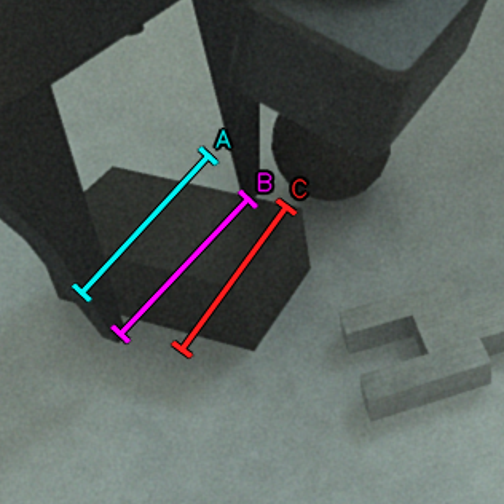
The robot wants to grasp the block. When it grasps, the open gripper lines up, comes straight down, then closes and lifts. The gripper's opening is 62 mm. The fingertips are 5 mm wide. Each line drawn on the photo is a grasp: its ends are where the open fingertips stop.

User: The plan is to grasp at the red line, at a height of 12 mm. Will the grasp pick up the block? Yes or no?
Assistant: Yes
